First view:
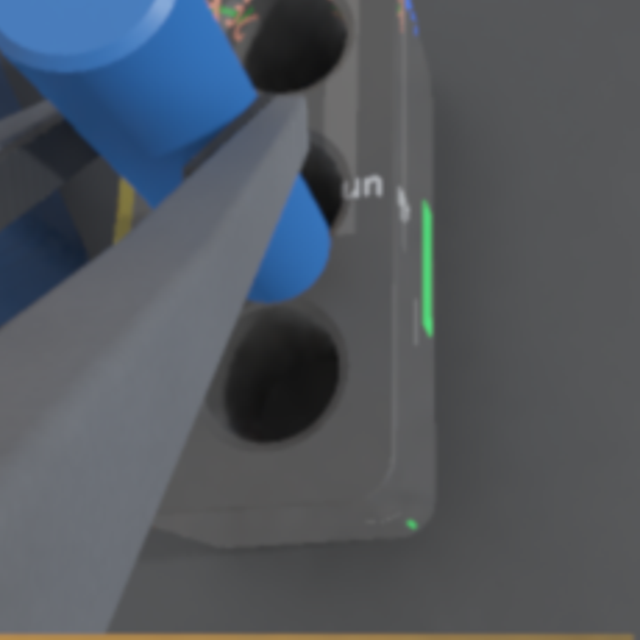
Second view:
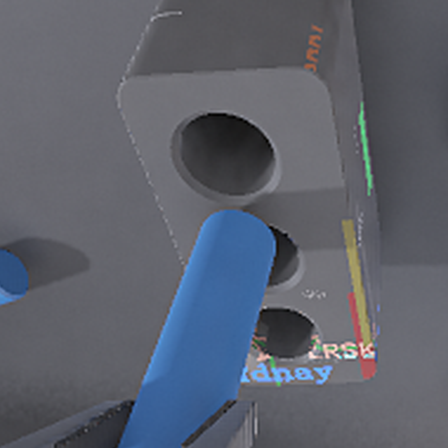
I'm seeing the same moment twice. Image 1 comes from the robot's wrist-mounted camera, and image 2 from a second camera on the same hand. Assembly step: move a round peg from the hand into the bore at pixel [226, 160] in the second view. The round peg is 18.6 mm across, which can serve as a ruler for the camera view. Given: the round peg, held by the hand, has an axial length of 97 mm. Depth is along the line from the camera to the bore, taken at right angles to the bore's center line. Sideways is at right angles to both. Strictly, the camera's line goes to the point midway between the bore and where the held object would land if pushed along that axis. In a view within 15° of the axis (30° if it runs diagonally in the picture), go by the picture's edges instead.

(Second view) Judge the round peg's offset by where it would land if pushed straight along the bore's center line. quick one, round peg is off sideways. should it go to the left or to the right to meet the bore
to the left

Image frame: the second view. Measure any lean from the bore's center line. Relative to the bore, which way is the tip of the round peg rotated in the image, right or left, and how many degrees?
Right, 3 degrees

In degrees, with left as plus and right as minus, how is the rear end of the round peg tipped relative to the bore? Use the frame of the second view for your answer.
+3°

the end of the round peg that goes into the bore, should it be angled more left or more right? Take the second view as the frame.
left

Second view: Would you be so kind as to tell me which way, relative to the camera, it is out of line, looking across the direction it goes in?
Away from the camera

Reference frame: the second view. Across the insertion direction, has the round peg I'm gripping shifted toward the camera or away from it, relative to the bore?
It has shifted away from the camera.
